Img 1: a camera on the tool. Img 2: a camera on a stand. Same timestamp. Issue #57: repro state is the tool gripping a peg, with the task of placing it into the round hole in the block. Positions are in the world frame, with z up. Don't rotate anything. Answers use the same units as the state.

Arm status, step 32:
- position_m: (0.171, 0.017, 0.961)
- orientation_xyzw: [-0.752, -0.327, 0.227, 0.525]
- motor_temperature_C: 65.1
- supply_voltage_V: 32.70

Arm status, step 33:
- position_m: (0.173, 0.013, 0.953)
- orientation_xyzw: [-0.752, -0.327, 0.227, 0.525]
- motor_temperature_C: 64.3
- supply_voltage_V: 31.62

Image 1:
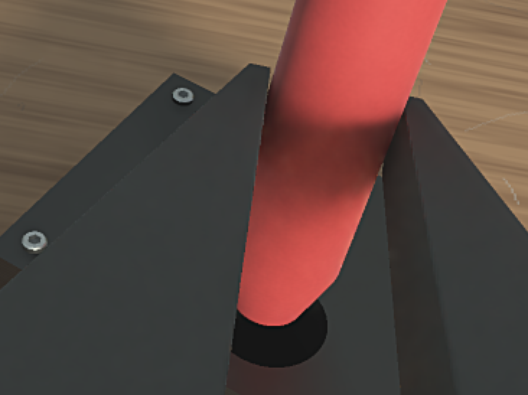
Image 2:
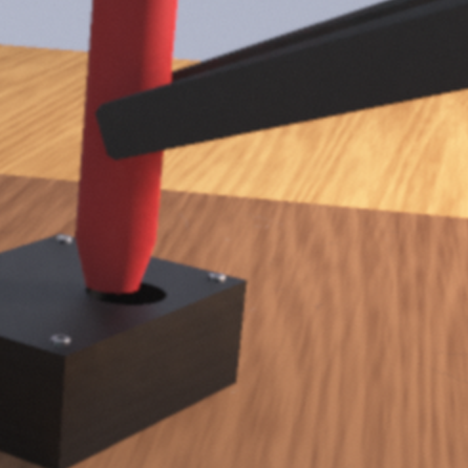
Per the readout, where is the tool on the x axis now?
0.173
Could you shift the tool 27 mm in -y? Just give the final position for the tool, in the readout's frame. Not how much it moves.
(0.173, -0.014, 0.953)
